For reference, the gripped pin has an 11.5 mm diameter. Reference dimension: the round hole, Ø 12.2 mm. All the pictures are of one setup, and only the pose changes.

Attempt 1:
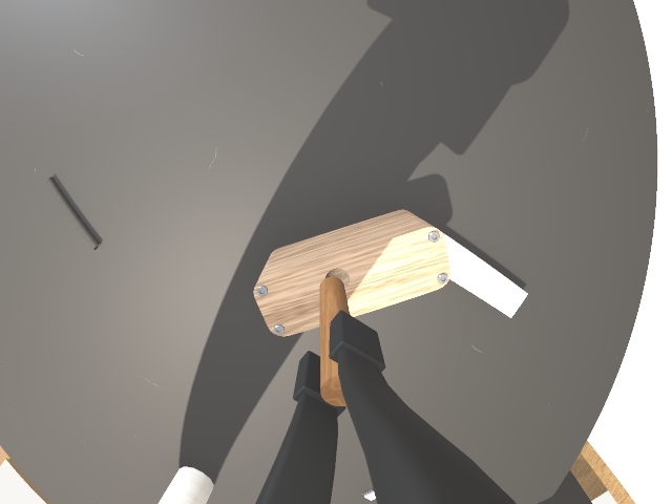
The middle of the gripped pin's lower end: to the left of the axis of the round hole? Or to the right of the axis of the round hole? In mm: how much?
left, 3 mm
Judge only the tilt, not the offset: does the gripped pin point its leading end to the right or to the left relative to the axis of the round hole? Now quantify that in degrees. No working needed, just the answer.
0°

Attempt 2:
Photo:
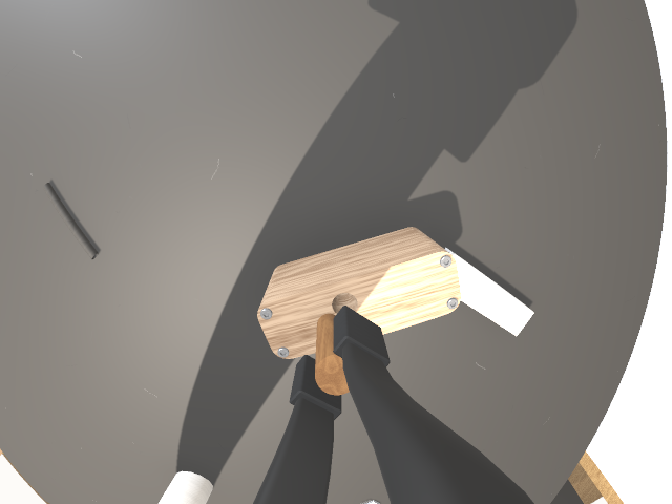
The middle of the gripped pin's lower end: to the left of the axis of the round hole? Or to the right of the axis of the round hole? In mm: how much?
left, 8 mm
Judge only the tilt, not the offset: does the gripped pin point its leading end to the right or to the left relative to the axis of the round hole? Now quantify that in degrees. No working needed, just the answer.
left, 2°

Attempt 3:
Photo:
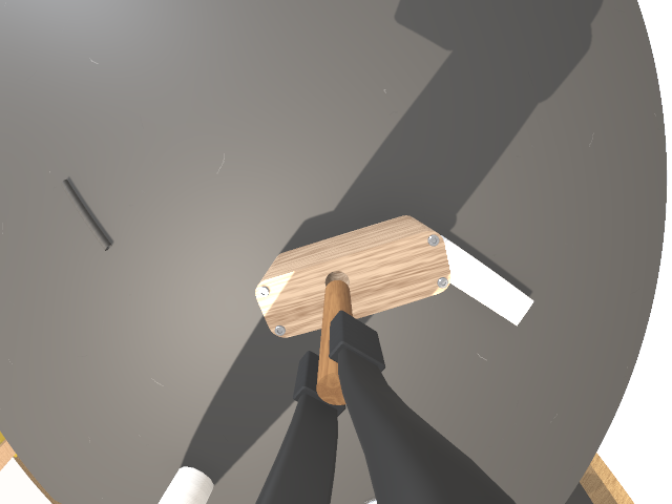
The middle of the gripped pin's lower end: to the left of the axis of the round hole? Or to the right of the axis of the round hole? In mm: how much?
0 mm
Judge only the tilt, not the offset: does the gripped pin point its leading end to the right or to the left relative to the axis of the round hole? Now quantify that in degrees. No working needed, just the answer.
0°

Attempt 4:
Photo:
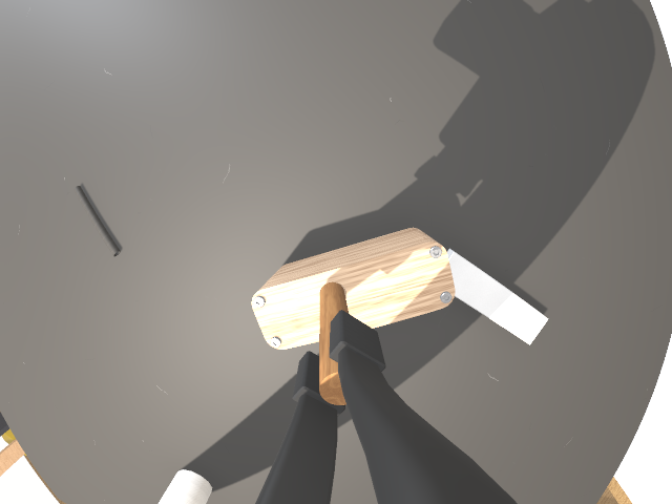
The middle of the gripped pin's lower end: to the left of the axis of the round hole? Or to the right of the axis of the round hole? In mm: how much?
left, 1 mm
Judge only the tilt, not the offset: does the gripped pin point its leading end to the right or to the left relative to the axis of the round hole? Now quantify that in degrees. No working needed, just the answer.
left, 7°

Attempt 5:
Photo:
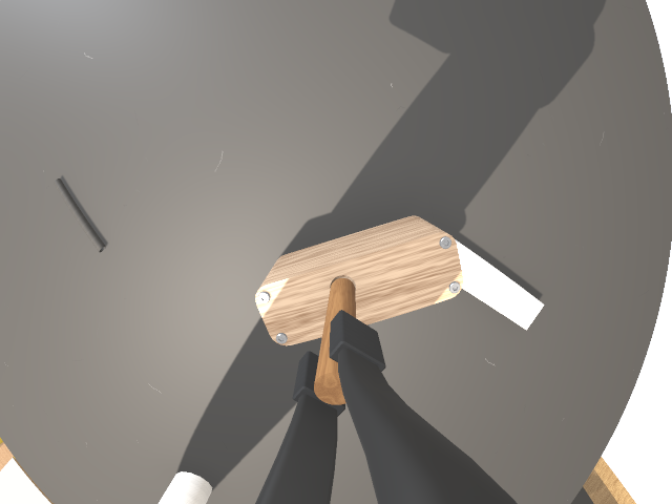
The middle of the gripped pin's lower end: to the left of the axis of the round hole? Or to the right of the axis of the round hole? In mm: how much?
0 mm
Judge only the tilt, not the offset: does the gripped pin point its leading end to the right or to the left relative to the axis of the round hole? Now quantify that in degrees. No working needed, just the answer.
right, 3°

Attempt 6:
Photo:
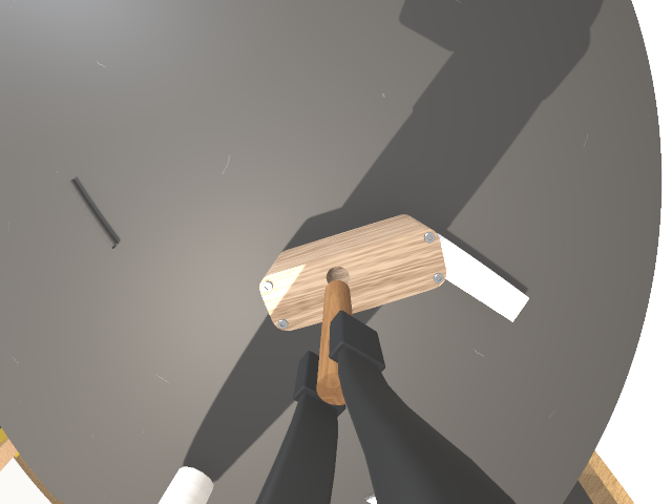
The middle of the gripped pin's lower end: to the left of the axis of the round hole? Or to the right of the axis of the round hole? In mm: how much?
0 mm
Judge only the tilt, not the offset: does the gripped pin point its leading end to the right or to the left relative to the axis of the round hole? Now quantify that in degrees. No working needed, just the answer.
0°

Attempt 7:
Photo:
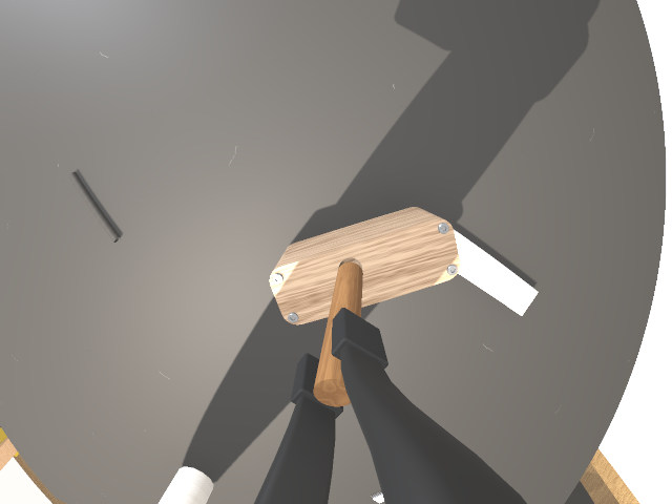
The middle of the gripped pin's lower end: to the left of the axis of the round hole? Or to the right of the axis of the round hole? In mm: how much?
0 mm
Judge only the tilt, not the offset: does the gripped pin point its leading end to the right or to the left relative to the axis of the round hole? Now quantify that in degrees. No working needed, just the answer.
right, 7°
